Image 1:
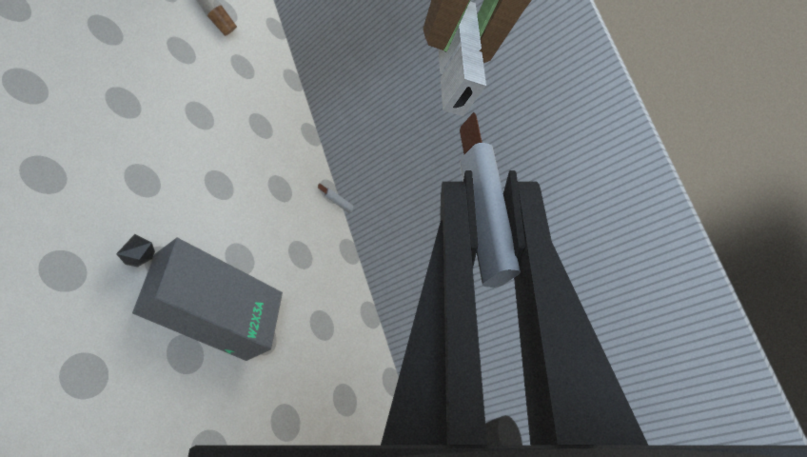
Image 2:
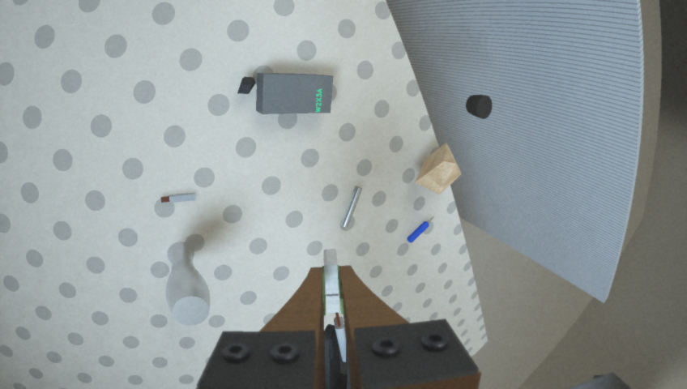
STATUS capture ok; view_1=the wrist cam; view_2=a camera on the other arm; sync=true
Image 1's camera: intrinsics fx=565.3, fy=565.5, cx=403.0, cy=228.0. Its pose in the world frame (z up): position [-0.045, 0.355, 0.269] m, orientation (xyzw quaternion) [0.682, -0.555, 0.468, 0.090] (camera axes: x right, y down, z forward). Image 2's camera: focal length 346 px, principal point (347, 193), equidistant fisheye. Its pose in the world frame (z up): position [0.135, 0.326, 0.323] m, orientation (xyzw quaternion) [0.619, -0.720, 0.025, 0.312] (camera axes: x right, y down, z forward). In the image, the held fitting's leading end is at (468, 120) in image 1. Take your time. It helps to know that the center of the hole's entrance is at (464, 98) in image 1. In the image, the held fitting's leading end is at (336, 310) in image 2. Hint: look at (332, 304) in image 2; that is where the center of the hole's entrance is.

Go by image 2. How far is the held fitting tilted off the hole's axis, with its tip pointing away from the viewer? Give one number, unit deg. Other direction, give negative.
-1
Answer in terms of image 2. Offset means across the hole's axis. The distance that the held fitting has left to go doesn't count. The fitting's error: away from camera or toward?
Away from the camera.
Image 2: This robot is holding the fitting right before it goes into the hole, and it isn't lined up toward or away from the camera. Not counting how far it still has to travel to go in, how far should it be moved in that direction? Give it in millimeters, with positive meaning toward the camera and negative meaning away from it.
+1 mm
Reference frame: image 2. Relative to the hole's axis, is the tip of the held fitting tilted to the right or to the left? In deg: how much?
6 degrees left
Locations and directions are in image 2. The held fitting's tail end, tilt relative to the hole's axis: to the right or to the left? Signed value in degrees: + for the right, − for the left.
6
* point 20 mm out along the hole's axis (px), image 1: (472, 179)
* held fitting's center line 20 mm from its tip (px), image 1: (486, 207)
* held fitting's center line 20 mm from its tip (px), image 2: (342, 338)
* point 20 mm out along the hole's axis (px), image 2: (334, 335)
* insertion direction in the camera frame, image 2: [-0.02, -0.89, -0.46]
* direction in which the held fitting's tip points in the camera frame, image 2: [-0.11, -0.87, -0.47]
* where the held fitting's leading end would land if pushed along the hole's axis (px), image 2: (335, 302)
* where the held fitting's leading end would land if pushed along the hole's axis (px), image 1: (467, 103)
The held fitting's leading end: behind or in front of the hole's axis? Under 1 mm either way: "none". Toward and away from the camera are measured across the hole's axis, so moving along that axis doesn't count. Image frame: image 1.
behind
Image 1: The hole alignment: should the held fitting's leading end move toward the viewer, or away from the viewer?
toward
